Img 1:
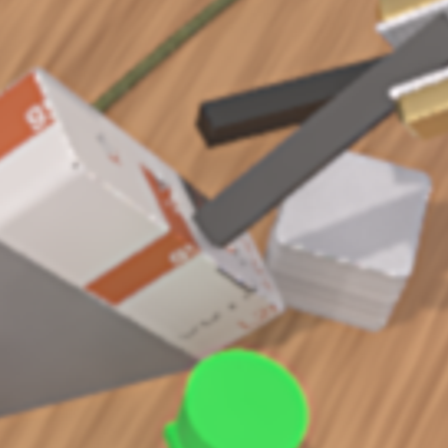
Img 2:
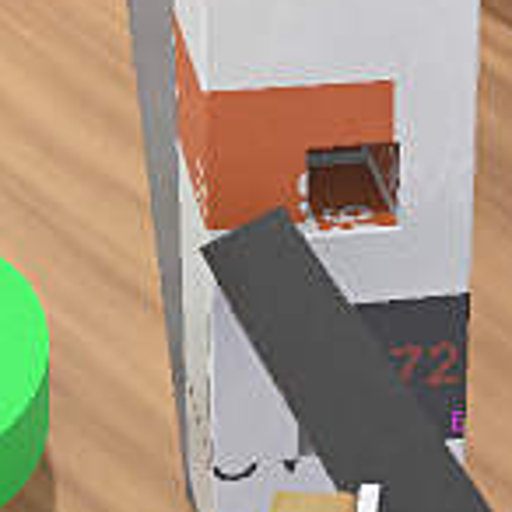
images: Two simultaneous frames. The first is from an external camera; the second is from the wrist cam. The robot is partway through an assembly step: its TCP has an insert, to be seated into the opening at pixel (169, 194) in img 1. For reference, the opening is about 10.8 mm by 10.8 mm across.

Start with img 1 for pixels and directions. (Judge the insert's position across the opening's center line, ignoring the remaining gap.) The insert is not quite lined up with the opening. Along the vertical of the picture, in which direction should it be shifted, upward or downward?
Upward
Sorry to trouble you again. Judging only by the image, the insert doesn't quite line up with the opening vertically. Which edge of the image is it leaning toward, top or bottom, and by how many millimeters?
Bottom, 13 mm
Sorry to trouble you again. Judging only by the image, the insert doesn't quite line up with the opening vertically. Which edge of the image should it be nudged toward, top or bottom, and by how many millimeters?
Top, 13 mm
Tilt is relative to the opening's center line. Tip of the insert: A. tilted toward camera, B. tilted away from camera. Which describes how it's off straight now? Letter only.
A
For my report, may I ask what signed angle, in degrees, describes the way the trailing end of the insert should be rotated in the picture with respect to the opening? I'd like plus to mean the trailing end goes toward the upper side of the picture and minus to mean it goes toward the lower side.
-6.2°
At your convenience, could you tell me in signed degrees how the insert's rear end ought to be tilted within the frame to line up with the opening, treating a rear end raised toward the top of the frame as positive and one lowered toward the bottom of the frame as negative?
-6.2°
